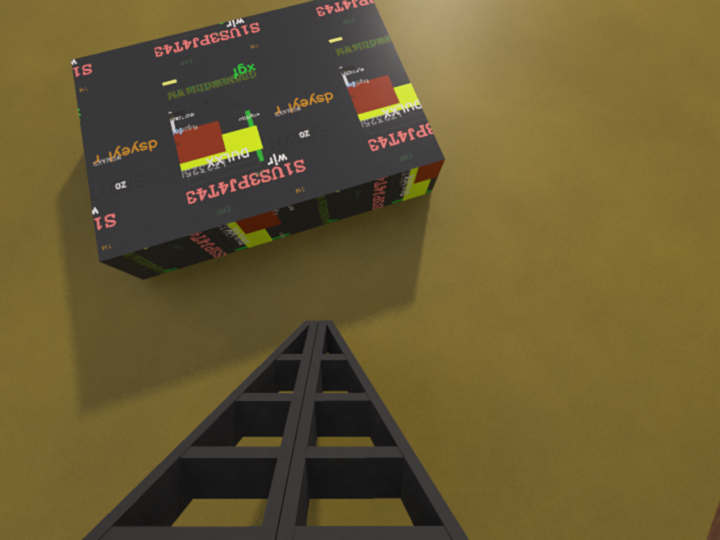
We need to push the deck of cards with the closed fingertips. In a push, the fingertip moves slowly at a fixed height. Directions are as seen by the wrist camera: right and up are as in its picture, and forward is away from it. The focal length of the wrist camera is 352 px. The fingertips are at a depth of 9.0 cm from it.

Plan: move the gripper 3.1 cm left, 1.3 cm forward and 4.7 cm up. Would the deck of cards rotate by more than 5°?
Yes.

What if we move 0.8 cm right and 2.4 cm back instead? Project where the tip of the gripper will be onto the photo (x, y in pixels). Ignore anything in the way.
(347, 358)

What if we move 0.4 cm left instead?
(302, 334)

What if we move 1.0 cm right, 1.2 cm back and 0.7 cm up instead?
(359, 310)

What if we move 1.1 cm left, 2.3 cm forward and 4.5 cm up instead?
(294, 180)
